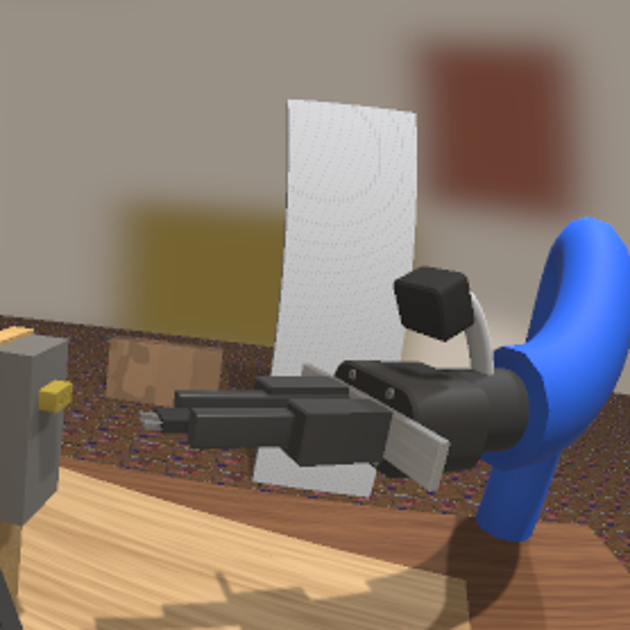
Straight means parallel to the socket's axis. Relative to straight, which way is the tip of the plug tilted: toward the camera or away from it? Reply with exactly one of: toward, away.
toward

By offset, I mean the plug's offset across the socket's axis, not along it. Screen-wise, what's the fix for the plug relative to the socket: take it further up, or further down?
Take it further up on the screen.

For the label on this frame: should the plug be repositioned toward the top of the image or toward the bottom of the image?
Top

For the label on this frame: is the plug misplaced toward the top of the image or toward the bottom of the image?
Bottom

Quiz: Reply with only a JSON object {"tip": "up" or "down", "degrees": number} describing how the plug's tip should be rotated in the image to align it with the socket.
{"tip": "up", "degrees": 8}

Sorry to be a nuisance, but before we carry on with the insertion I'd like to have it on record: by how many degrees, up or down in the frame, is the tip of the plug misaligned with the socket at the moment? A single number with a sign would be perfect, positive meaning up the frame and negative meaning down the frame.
-8°
